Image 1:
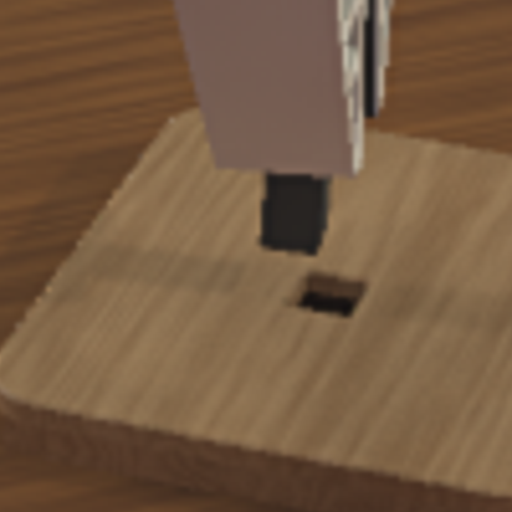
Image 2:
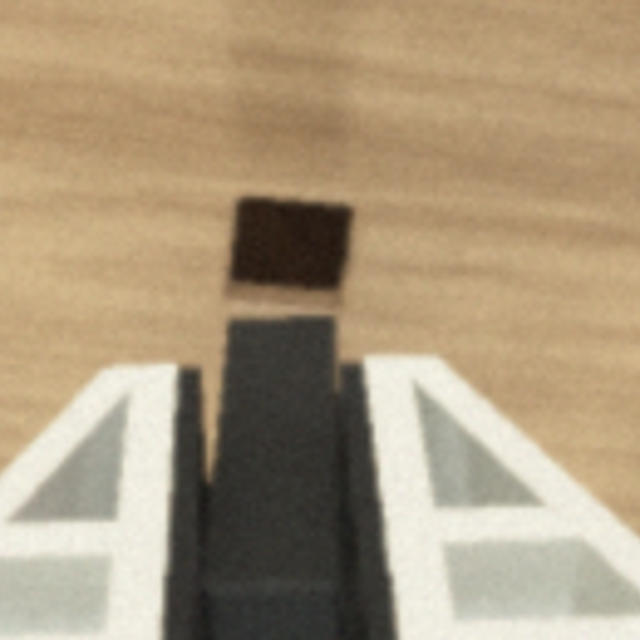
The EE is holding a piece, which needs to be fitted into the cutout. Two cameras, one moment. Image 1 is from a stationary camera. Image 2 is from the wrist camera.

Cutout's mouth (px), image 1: (327, 292)
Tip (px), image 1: (293, 239)
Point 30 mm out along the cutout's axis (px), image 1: (333, 83)
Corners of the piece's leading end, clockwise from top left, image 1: (272, 222), (324, 229), (314, 256), (262, 249)
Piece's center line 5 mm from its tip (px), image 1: (296, 204)
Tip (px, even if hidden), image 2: (283, 361)
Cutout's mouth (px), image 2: (290, 256)
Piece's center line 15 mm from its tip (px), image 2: (279, 477)
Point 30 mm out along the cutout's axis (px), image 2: (295, 502)
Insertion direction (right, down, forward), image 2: [0.02, -0.53, 0.85]
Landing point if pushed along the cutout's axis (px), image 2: (282, 313)
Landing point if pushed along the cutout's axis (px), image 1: (292, 285)
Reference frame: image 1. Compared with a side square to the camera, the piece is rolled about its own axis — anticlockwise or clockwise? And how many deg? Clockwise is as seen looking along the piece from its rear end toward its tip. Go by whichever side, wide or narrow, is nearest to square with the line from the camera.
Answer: Hard to tell from this view: probably between 21° clockwise and 16° anticlockwise. A closer look or another angle would help.
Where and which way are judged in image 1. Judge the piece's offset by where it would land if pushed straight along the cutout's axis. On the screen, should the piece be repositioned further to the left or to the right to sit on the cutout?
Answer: It should be repositioned further to the right.
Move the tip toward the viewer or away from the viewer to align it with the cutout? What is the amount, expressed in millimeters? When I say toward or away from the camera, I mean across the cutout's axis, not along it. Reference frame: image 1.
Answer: 1.4 mm toward
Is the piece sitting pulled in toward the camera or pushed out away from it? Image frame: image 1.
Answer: Pushed out away from the camera, 1.4 mm.
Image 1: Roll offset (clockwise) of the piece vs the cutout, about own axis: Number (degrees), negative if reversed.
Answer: -8
